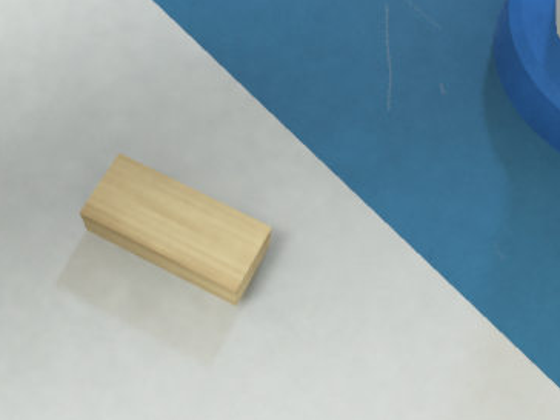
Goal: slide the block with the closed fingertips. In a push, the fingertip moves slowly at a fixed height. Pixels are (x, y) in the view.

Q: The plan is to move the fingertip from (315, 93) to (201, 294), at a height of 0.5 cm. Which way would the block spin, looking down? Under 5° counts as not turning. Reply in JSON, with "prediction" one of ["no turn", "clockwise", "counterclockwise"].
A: {"prediction": "clockwise"}
